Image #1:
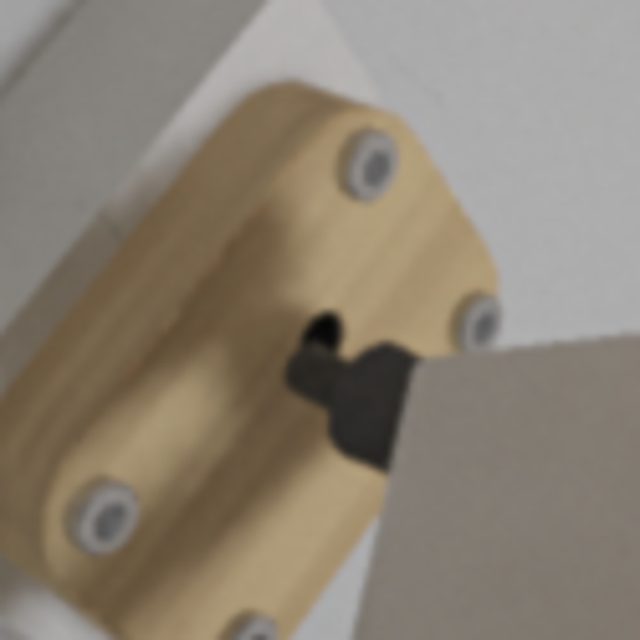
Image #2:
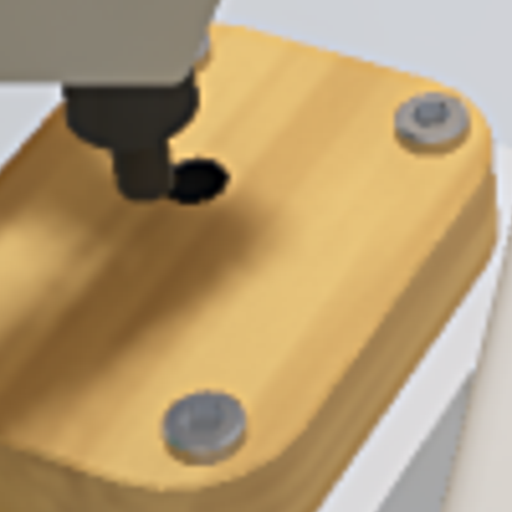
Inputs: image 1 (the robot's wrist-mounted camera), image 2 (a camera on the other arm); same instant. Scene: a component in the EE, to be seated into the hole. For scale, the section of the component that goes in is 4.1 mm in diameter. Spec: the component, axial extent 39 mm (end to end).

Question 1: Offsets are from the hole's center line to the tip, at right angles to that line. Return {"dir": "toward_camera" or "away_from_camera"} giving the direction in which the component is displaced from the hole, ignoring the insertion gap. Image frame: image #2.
{"dir": "toward_camera"}
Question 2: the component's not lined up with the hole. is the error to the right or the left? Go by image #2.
to the left
